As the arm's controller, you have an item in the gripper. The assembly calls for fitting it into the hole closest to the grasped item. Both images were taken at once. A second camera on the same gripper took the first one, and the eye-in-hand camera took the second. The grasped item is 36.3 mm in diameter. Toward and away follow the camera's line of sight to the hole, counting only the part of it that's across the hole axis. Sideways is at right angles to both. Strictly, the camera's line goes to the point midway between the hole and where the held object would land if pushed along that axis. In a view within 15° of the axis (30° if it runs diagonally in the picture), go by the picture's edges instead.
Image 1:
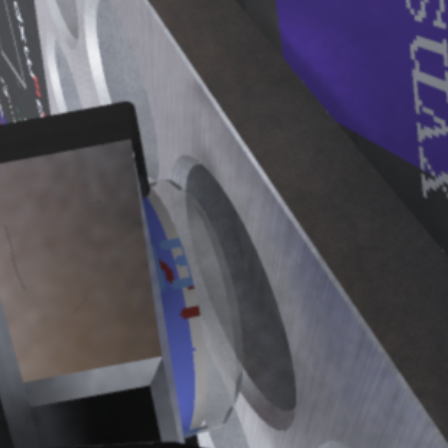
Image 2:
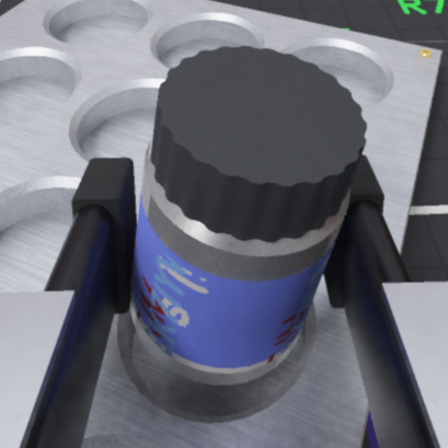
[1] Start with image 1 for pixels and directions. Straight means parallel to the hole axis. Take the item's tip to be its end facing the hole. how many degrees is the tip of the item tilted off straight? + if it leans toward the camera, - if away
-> -5°

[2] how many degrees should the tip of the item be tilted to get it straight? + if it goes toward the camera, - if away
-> +5°

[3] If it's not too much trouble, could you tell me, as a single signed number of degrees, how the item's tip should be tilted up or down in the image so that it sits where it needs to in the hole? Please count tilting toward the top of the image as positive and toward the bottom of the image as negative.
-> +7°

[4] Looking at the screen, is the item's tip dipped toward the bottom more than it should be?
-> Yes

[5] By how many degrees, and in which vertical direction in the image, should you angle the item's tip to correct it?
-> 7° up
